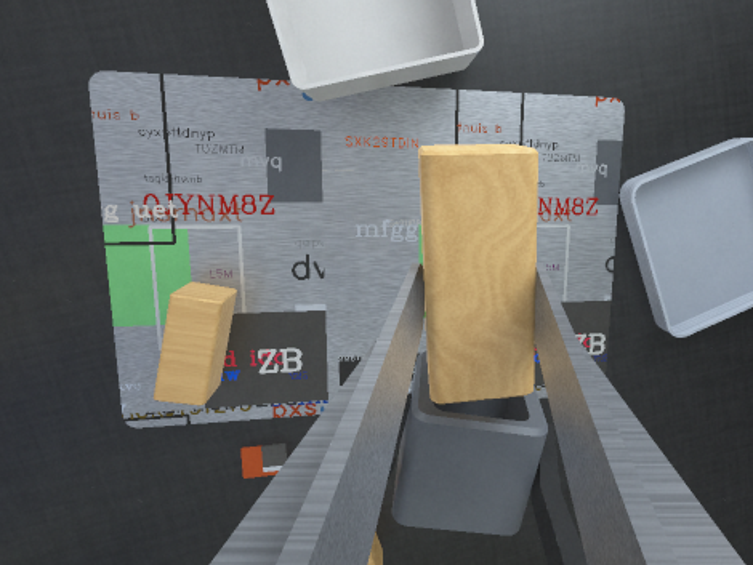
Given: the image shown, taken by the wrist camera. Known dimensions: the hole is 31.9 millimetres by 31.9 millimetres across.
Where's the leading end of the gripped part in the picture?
(476, 372)
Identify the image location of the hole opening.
(479, 386)
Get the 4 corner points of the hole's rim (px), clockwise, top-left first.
(434, 355), (515, 366), (531, 422), (433, 410)
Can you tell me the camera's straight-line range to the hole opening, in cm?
16.6 cm
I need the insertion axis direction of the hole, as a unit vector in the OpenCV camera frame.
[-0.21, 0.95, 0.24]
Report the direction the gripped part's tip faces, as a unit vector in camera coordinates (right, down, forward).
[0.01, 0.97, 0.23]
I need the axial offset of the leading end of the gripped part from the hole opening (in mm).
10.5 mm
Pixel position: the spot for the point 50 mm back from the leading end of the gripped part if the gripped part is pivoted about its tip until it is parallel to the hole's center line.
(510, 227)
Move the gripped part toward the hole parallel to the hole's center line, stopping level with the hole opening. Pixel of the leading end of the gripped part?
(470, 400)
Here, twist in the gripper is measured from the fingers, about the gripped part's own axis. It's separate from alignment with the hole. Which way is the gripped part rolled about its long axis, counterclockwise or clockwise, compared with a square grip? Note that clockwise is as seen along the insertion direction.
counterclockwise
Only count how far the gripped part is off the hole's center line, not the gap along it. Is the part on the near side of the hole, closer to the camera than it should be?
Yes
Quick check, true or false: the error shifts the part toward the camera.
True
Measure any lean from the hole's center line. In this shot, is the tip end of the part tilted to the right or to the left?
It's tilted to the right.
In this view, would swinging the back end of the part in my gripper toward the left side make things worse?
Yes
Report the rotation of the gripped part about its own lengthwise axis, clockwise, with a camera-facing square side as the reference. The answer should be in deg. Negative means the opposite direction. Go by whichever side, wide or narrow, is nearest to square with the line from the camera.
-8.0
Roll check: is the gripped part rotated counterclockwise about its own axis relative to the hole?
yes
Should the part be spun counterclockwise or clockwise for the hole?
Clockwise
